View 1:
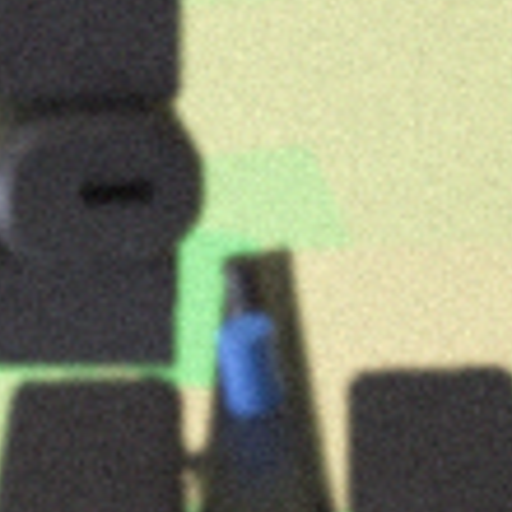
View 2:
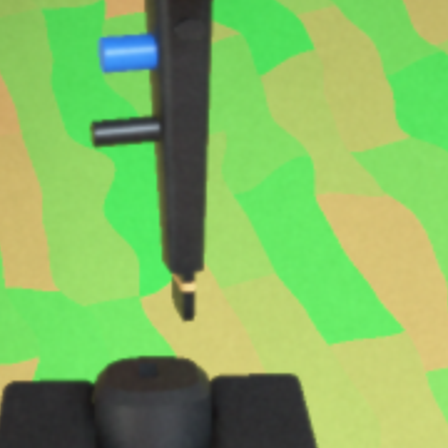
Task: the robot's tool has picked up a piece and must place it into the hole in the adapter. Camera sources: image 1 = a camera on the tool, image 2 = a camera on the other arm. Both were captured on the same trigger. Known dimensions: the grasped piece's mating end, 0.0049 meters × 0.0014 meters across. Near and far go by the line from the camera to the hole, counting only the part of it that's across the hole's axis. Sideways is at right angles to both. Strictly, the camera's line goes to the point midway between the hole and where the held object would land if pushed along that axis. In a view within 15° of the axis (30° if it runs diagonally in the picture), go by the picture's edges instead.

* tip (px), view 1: (260, 256)
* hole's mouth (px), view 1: (117, 193)
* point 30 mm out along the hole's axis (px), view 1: (199, 382)
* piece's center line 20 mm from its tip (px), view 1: (264, 382)
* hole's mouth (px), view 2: (148, 370)
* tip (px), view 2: (183, 314)
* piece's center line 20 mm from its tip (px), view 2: (180, 128)
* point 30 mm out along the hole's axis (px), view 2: (138, 56)
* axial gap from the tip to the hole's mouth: 3 mm
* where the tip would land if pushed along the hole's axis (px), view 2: (184, 345)
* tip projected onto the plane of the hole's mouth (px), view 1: (250, 237)
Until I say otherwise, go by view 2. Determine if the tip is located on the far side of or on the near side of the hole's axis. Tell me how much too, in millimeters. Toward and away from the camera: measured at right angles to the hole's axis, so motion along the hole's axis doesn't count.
far side, 10 mm
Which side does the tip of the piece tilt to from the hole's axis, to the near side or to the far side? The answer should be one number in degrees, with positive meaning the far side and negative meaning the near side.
+11.7
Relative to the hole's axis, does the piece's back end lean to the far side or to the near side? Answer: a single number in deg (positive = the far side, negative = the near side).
-11.7
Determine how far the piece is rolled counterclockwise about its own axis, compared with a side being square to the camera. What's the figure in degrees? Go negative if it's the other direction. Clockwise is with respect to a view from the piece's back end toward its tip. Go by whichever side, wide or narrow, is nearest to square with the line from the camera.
+13.9
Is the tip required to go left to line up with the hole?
yes
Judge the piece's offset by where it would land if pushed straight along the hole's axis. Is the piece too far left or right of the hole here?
right
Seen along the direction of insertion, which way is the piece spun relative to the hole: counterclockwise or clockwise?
It's spun counterclockwise.
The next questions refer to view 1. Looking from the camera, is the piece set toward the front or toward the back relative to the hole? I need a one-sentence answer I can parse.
It is set toward the back.
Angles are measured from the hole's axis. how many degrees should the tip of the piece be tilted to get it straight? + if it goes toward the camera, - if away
+5.1°
